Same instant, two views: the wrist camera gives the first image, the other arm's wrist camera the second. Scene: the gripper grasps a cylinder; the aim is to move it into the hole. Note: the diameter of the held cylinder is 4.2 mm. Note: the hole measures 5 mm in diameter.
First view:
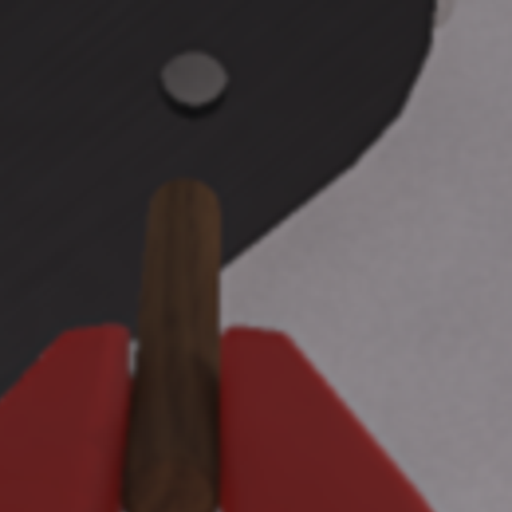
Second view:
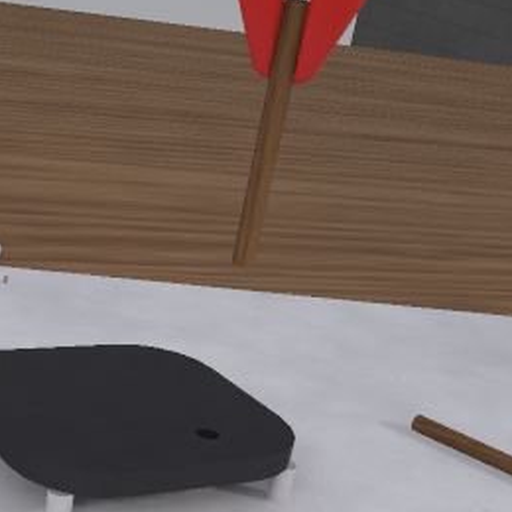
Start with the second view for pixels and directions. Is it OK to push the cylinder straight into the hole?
Yes. It's lined up and straight, so guide it straight in.

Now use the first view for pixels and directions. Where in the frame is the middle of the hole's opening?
[193, 86]

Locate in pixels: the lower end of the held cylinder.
[184, 211]

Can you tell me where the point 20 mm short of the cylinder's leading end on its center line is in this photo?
[179, 312]

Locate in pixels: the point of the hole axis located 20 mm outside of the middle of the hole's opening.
[188, 151]

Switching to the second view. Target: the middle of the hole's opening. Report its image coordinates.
[207, 433]

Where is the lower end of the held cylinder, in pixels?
[242, 264]

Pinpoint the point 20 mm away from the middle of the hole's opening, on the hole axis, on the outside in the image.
[226, 340]

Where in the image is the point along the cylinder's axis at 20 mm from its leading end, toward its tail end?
[265, 155]

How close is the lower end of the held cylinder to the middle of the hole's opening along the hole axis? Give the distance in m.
0.0351 m

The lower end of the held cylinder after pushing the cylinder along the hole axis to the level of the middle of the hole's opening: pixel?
[207, 433]

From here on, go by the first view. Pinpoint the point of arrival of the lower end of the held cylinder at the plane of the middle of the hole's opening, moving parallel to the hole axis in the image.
[193, 85]
